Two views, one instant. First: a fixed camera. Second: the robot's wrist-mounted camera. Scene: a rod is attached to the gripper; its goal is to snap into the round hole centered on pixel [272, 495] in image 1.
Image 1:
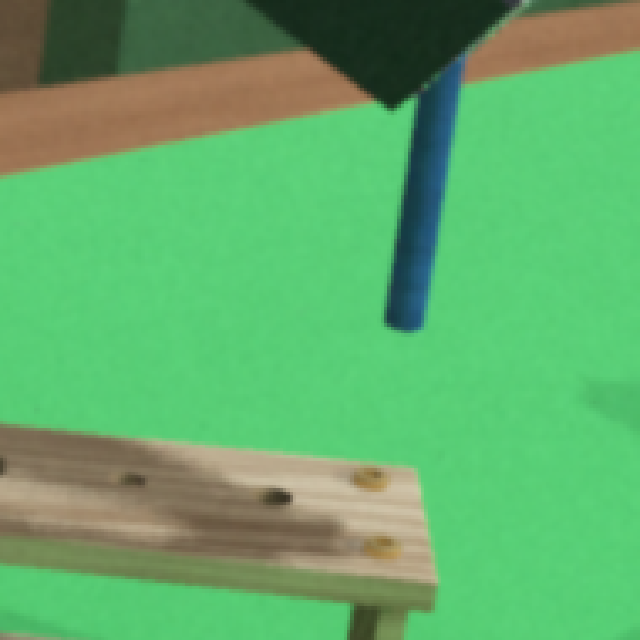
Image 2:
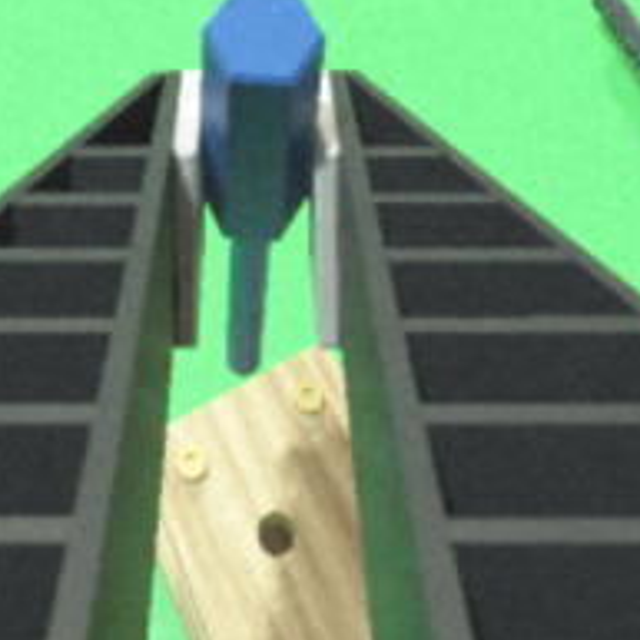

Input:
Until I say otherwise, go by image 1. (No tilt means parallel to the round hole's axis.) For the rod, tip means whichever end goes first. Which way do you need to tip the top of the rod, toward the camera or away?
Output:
away
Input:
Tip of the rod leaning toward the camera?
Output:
No
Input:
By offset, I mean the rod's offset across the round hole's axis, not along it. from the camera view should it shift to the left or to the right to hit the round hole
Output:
to the left
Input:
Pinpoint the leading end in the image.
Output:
[403, 324]
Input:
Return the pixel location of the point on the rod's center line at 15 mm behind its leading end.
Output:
[422, 199]
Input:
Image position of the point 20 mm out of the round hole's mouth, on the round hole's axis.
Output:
[297, 332]
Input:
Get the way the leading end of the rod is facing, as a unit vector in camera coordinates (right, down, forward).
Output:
[-0.02, 0.90, 0.43]
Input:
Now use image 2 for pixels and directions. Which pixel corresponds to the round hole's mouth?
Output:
[275, 533]
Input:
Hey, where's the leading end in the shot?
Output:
[243, 357]
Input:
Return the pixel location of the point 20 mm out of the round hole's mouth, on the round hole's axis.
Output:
[276, 467]
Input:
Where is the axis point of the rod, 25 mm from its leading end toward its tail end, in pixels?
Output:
[250, 251]
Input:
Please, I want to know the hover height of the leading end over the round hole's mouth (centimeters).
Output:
2.28
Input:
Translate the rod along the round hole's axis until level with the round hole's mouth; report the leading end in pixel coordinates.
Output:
[245, 438]
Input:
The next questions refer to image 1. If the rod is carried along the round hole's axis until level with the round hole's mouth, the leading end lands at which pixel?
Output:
[372, 512]
